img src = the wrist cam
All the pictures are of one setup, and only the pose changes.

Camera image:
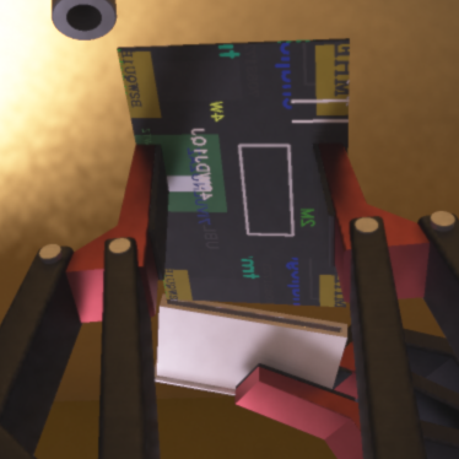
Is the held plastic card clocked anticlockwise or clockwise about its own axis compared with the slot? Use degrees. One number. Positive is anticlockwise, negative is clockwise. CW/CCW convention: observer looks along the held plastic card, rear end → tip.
0
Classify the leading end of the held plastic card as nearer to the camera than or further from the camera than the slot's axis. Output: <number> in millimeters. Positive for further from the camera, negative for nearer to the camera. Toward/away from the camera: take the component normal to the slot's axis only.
-3.3
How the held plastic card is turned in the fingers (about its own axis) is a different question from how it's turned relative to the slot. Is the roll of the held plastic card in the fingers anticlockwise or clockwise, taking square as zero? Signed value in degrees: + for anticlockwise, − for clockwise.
-9
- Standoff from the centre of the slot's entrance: 9.4 mm

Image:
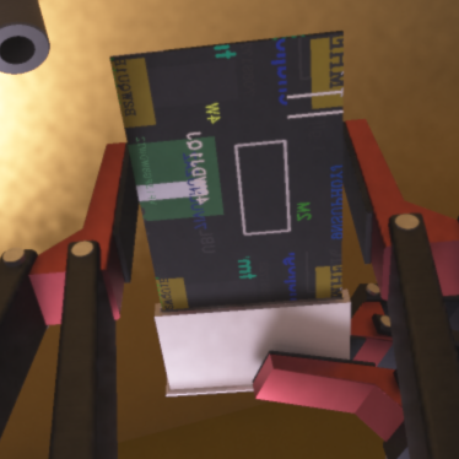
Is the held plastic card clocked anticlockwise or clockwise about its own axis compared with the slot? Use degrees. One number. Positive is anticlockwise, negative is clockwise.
0
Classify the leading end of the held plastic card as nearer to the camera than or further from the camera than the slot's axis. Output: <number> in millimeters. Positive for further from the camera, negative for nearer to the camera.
0.0
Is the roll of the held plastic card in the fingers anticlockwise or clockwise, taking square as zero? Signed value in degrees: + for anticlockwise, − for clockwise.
0
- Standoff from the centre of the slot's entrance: 0.2 mm

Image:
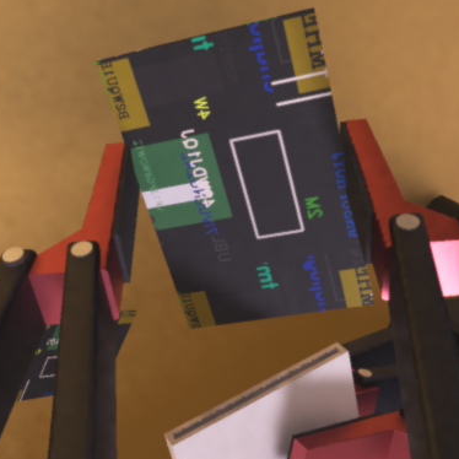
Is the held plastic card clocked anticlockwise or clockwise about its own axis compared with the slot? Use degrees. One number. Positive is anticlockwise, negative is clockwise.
-34
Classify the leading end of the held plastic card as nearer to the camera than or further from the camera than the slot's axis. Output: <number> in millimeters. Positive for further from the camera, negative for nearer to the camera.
11.2
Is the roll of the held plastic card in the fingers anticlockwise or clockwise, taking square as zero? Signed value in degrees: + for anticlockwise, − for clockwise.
-6
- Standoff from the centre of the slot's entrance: 15.7 mm

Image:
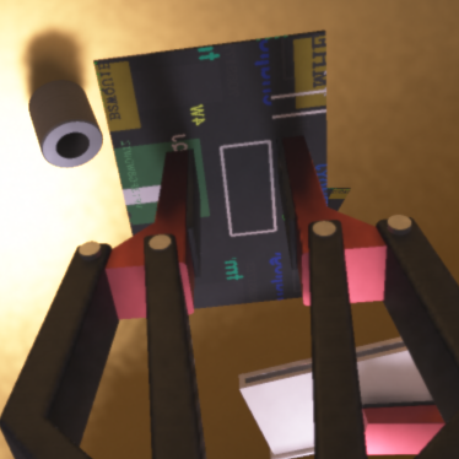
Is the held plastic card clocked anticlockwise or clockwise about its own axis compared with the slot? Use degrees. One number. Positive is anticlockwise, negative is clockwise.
2
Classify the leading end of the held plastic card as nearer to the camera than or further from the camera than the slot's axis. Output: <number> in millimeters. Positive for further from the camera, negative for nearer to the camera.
15.1
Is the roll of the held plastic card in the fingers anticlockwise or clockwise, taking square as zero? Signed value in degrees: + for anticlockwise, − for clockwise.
2
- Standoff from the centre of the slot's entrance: 21.7 mm

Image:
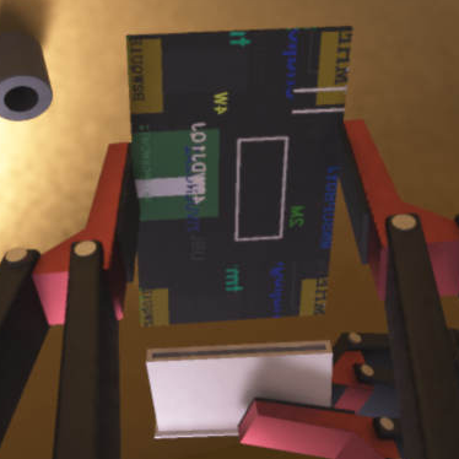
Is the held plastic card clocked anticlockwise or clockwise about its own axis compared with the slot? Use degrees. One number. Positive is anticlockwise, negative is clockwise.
7
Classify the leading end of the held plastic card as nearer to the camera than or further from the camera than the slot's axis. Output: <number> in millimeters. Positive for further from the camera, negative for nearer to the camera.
-7.6
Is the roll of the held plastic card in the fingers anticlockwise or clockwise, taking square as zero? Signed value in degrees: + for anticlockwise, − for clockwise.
7
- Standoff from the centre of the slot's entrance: 21.8 mm

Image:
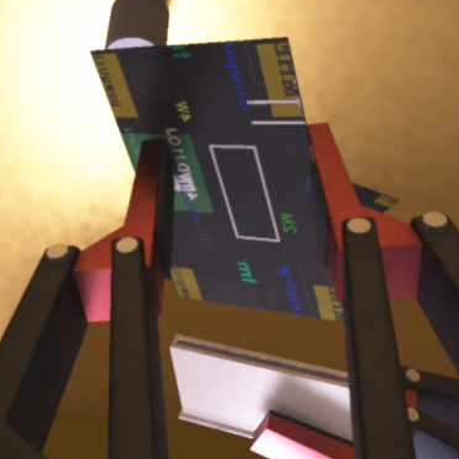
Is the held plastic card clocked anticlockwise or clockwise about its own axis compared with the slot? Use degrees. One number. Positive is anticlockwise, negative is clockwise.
-5
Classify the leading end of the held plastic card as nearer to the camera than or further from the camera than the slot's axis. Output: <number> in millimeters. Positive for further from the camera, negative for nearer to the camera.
4.3
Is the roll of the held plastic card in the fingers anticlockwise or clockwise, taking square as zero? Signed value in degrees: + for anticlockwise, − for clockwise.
-26
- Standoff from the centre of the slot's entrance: 18.3 mm

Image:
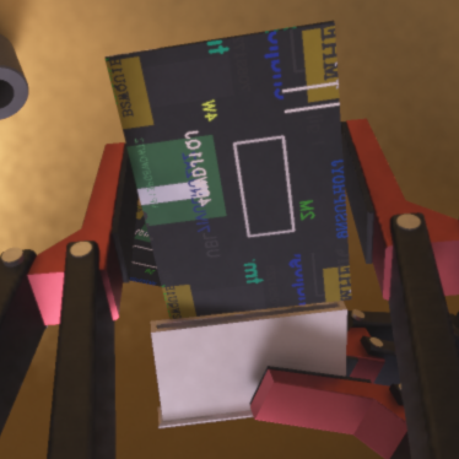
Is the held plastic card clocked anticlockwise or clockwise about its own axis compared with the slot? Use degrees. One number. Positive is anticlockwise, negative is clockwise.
-6
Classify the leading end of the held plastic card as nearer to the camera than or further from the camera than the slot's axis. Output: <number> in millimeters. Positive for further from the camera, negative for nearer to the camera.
-0.2
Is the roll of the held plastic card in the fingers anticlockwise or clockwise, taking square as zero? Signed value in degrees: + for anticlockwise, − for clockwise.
0
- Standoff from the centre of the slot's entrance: 2.4 mm
